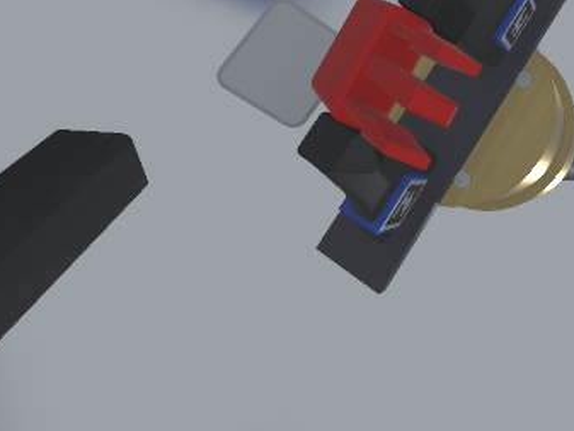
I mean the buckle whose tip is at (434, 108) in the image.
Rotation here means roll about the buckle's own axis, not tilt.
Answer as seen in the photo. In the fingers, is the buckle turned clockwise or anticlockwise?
Anticlockwise

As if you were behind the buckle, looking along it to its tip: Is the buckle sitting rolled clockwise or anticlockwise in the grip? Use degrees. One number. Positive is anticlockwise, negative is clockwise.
-4
